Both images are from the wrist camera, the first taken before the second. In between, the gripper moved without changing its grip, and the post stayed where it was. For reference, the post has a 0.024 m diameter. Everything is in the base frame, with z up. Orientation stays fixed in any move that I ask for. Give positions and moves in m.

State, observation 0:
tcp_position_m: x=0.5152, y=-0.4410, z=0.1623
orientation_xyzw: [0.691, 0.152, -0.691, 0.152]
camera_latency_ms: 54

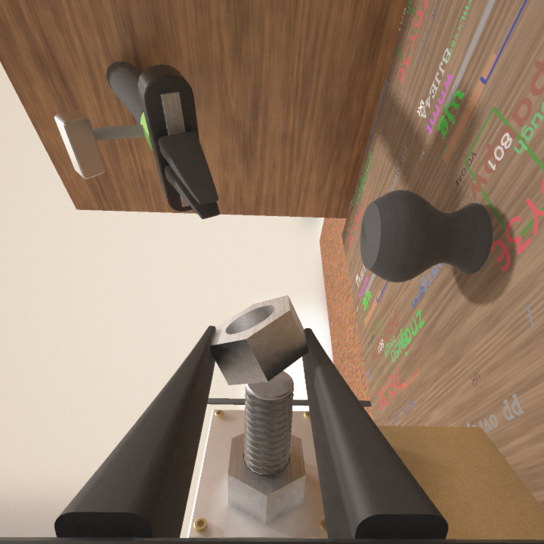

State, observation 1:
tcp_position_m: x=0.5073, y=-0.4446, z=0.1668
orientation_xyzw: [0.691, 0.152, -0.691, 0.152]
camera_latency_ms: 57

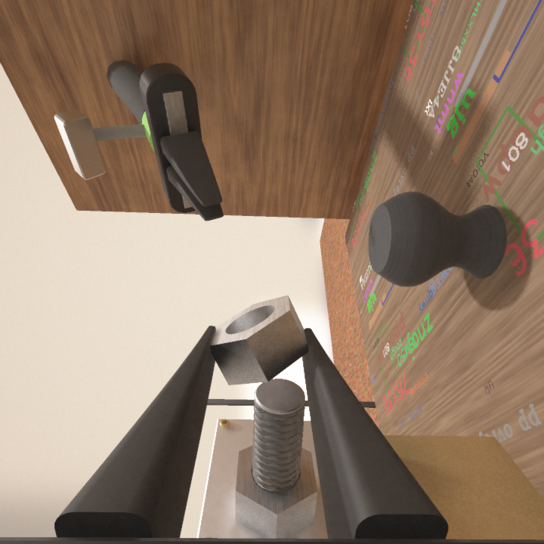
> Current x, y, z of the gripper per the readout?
x=0.5073, y=-0.4446, z=0.1668
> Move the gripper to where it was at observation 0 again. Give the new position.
x=0.5152, y=-0.4410, z=0.1623
